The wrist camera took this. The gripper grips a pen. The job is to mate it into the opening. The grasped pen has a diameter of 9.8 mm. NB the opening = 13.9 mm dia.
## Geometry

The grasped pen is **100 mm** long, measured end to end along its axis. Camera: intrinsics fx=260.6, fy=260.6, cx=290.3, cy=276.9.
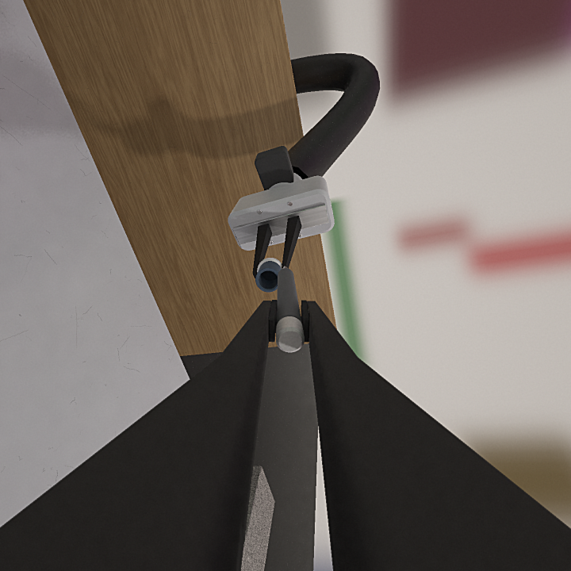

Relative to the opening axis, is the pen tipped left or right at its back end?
right
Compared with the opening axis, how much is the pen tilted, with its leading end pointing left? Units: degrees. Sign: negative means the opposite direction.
2.0
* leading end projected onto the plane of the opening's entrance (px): (285, 266)
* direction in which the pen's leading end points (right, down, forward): [-0.04, -0.29, 0.96]
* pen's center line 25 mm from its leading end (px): (285, 276)
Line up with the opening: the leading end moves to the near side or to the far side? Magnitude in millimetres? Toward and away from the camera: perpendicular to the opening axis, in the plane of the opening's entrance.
12 mm to the far side
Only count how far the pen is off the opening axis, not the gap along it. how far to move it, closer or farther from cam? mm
farther, 12 mm
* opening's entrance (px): (268, 280)
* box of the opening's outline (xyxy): [258, 271, 277, 289]
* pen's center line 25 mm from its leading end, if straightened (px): (284, 276)
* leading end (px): (285, 266)
